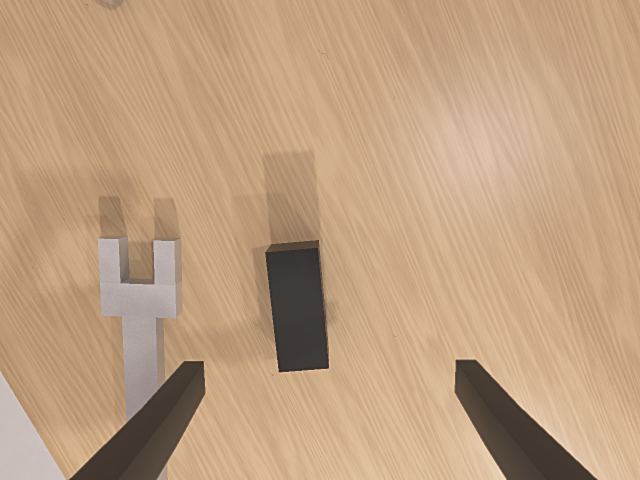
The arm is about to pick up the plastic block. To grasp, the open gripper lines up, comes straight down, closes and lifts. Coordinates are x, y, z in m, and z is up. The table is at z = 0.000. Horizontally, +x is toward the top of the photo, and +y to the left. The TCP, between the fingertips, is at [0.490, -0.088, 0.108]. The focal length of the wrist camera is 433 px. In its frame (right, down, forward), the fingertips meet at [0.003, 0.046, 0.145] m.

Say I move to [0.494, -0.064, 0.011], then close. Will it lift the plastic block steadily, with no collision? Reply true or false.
true

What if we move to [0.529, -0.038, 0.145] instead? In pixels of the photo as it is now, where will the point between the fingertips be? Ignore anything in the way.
[122, 296]

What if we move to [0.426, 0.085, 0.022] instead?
[21, 408]

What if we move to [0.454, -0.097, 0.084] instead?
[351, 433]
